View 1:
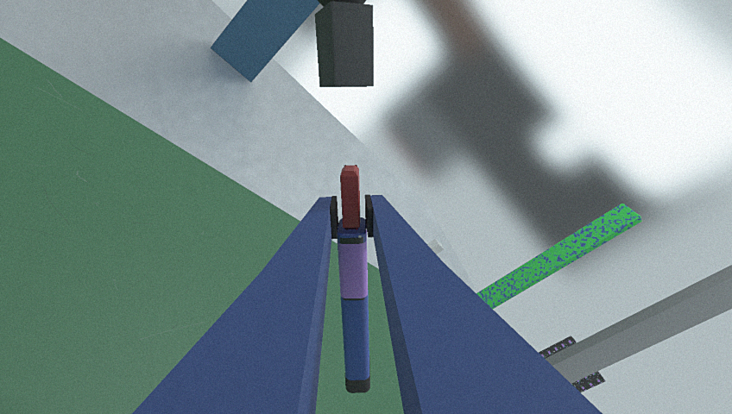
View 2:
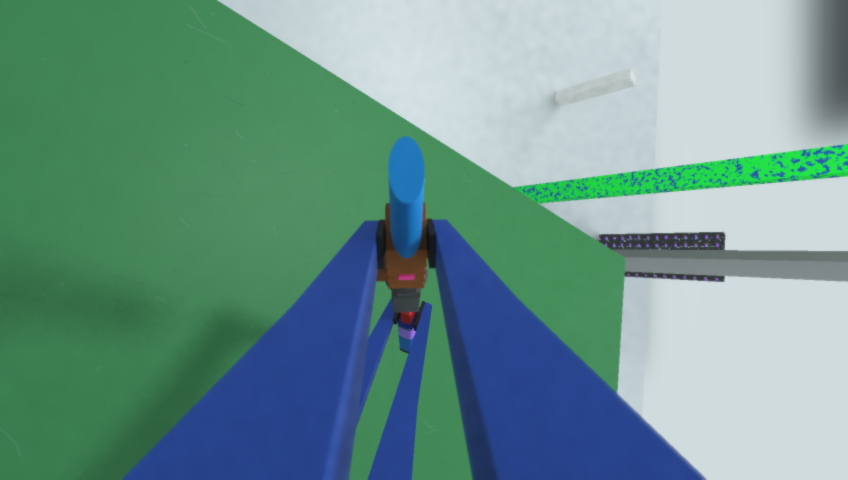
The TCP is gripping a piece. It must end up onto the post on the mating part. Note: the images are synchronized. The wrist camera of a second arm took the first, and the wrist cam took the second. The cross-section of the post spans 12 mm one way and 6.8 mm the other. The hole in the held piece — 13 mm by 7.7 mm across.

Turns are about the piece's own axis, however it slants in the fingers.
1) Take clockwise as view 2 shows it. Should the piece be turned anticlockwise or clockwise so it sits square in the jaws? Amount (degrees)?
0.0°

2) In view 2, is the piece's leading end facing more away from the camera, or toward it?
Away
